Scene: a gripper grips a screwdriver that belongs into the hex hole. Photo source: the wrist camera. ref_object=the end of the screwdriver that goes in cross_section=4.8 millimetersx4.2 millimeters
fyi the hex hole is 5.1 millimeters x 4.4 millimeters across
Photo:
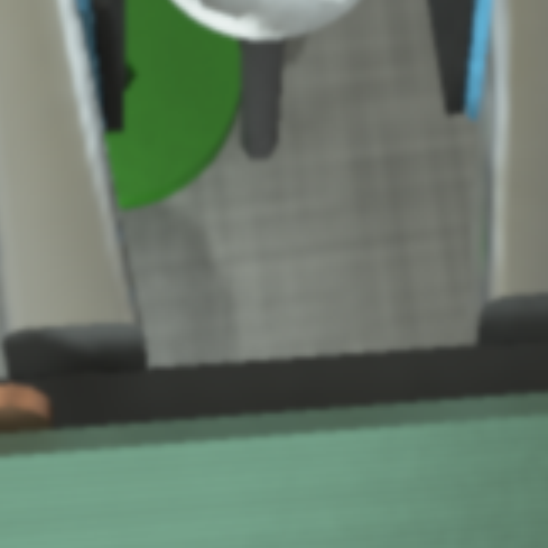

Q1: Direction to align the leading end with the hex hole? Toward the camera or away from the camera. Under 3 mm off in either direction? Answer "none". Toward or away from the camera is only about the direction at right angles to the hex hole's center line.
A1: away

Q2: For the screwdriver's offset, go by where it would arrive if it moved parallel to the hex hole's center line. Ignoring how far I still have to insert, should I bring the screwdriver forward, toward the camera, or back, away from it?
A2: I should bring it back.

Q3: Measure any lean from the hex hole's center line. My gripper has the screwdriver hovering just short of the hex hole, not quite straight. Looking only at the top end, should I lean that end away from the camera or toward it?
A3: Toward the camera.

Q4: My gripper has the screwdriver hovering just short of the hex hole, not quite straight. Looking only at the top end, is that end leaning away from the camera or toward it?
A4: Away from the camera.
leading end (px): (259, 144)
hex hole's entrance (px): (117, 74)
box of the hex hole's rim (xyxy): [98, 57, 136, 90]
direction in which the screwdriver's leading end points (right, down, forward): [-0.11, 0.44, 0.89]
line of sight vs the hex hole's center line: 17 degrees
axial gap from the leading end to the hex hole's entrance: 1.7 mm
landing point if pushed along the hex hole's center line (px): (259, 147)
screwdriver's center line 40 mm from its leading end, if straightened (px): (263, 49)
